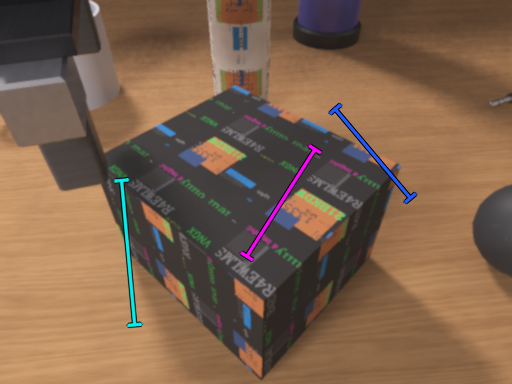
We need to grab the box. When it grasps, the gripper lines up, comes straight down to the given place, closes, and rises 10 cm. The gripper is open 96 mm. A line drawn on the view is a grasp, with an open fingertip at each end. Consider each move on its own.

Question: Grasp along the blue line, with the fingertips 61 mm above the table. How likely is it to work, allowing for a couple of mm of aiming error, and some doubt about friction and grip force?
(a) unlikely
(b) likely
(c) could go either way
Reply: a

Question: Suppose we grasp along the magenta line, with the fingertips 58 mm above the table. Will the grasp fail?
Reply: Yes

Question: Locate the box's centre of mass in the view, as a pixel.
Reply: (246, 213)
